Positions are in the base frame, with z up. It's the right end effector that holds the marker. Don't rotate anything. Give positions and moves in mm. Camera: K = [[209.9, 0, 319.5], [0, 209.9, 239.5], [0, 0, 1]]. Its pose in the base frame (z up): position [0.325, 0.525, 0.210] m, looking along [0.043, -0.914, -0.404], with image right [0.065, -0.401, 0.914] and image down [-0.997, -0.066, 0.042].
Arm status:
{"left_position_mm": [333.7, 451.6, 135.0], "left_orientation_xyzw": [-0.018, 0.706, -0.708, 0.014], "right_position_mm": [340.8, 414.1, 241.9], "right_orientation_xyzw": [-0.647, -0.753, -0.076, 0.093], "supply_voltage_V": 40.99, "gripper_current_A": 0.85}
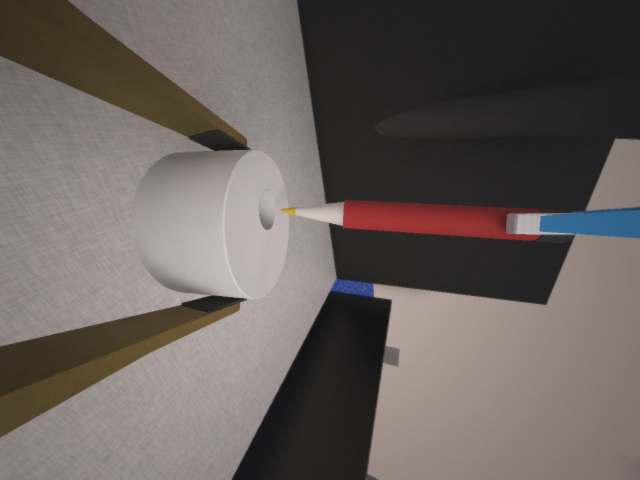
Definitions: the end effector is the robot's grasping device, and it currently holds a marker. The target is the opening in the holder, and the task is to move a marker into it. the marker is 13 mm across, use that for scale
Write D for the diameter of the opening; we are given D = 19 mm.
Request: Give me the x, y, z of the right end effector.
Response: [340.8, 414.1, 241.9]

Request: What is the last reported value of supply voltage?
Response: 40.99 V

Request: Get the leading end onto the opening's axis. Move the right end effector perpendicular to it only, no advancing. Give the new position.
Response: [339.7, 420.5, 243.5]

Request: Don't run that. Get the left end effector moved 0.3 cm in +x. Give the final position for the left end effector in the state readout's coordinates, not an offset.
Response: [336.7, 451.6, 135.0]
